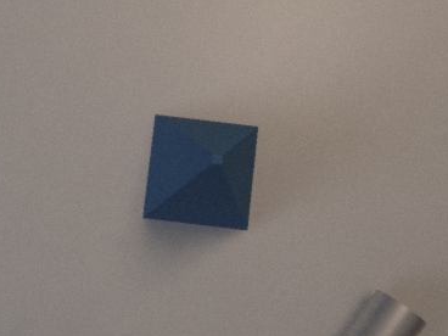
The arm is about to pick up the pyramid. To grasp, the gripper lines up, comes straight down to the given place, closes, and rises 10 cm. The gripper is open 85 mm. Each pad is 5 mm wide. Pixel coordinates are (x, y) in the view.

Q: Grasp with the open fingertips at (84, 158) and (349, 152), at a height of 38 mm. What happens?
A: It's held firmly, and lifts cleanly.
